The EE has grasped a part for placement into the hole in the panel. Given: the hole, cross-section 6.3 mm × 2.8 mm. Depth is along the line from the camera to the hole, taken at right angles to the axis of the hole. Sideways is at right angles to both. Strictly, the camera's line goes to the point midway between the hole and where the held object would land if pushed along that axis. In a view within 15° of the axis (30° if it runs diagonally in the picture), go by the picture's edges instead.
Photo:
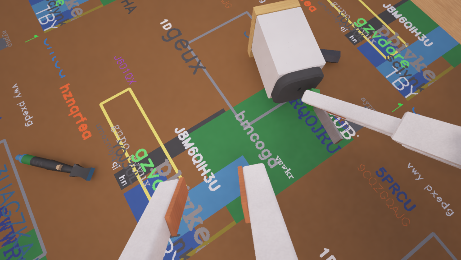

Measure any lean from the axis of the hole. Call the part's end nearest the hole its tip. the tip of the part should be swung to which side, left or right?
right

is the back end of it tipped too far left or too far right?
right

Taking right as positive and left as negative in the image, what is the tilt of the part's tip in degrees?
-7°

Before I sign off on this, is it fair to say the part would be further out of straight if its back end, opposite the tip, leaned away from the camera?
No

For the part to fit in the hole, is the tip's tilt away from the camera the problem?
Yes

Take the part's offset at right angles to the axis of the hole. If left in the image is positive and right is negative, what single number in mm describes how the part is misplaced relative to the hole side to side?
-6.3 mm
